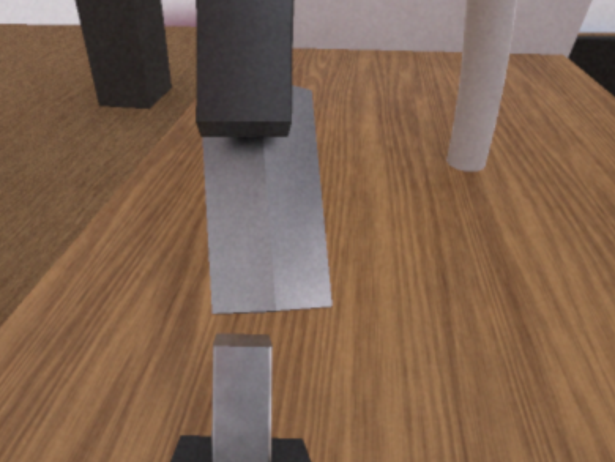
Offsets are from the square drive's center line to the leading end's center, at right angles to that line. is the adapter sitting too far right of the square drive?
yes
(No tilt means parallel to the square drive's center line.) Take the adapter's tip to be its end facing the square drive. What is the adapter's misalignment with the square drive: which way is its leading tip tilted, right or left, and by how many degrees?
Right, 5 degrees
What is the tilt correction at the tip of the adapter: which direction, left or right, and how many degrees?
Left, 5°
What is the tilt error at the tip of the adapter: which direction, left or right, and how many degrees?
Right, 5°
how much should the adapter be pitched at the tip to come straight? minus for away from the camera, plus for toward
-8°
